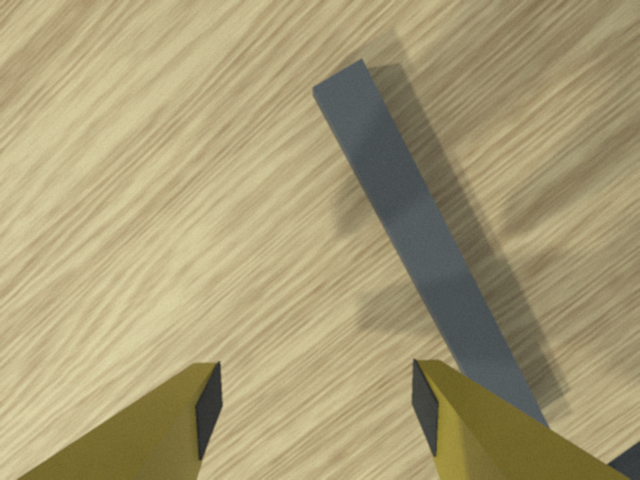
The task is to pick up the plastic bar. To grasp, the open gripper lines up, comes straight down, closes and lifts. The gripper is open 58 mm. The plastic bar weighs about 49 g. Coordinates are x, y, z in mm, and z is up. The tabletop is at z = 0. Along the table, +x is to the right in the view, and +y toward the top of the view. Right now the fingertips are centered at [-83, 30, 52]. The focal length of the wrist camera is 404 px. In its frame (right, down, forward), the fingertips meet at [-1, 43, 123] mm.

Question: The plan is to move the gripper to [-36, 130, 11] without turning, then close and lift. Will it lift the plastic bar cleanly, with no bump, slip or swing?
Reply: No

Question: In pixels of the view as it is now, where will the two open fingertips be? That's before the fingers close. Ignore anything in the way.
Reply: [365, 69] and [523, 69]
